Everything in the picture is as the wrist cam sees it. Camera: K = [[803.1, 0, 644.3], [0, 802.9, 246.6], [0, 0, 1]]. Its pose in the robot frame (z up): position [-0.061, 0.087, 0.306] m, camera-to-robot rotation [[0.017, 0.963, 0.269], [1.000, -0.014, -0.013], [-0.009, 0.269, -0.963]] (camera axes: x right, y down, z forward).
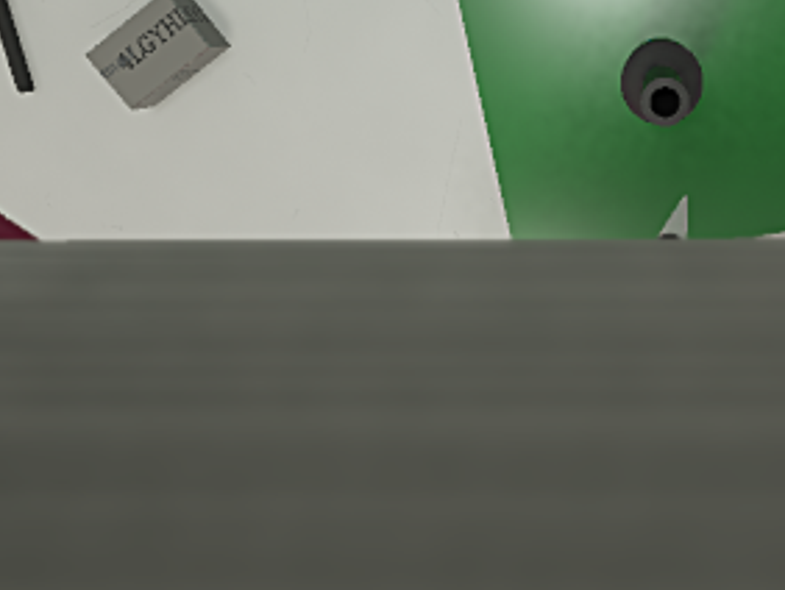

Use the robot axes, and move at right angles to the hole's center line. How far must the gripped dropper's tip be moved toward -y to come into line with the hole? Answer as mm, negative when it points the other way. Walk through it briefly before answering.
Move to the right ≈ -4.7 mm, along [0.02, 1.00, 0.00]
Move toward the bottom of the picture ≈ -20.9 mm, along [1.00, -0.02, 0.00]
y: -4.7 × 1.0 + -20.9 × -0.02 = -4.3 mm
Answer: 4.3
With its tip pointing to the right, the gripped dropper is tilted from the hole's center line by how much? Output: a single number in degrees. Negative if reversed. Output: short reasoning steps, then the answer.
Tip at (685,197)
30 mm back along its center line: (678,221)
If it were straight, that would be at (691,230)
The difference has a component of 13.7 px to the left
At about 5.16 px/mm, that's 13.7 / 5.16 = 2.7 mm
Its rear end leans asin(2.7 / 30) = 5° that way, so its tip points to the right
Answer: 5
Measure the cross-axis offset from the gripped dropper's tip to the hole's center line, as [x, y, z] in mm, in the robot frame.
[-21.0, -4.4, 0.0]
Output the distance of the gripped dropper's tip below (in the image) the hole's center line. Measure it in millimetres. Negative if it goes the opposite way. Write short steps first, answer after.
Tip at (685,197), hole at (665,102)
Gap along the axis ≈ 9.1 mm
Pushed straight in, it lands at (684,189)
Its miss has a component of 87.6 px toward the bottom of the picture
Scale that way ≈ 4.2 px/mm
Offset = 87.6 / 4.2 = 20.9 mm
Answer: 20.9
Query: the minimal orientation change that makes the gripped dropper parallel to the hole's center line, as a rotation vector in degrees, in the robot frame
[-5, 3, 0]
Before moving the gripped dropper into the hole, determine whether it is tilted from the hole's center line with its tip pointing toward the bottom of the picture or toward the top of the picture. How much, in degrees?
3 degrees down
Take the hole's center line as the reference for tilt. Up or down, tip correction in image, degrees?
Up 3°
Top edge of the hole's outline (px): (665,86)
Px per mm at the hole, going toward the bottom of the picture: 4.3
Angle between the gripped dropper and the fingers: 6 degrees
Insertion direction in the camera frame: [0.01, -0.27, 0.96]
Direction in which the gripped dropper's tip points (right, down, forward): [0.10, -0.21, 0.97]
